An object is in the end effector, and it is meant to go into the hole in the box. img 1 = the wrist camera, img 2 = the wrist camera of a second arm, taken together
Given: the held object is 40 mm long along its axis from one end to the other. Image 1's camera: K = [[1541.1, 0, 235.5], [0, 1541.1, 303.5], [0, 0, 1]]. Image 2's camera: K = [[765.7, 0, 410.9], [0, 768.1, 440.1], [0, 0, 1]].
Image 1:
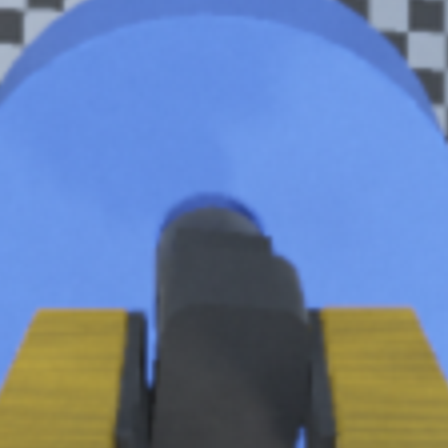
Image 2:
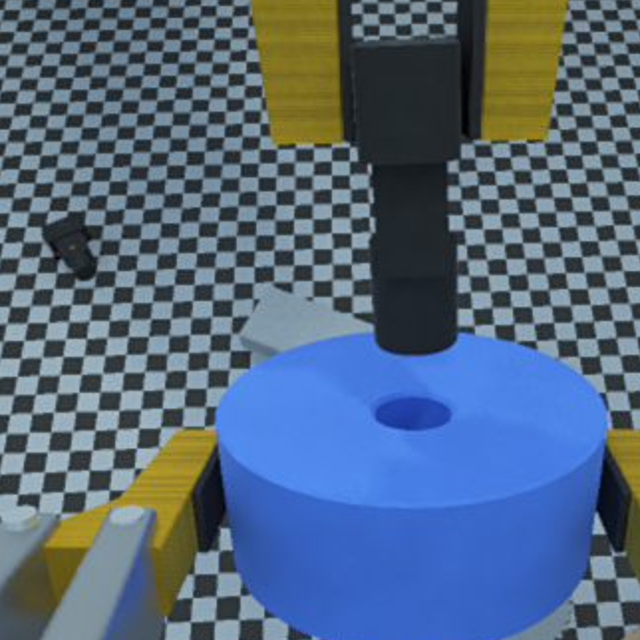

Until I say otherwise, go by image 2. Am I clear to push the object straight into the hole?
Not yet. Tilt the object's rear end 2° to the right, pivoting on its tip. Move the object 0.004 m away from the viewer. Then push it straight in.
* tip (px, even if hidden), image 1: (211, 258)
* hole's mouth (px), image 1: (211, 248)
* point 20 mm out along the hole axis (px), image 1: (210, 317)
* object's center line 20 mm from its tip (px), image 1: (217, 335)
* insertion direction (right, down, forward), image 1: [-0.01, -0.41, 0.91]
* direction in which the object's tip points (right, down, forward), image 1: [-0.05, -0.41, 0.91]
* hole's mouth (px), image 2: (413, 409)
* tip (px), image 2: (416, 340)
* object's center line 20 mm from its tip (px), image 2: (411, 206)
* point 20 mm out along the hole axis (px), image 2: (413, 293)
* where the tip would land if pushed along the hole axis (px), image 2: (416, 422)
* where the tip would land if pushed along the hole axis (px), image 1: (211, 214)
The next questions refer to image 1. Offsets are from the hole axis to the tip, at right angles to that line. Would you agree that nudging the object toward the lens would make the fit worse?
Yes
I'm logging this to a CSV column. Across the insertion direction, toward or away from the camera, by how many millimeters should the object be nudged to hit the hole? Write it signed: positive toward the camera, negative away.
-4
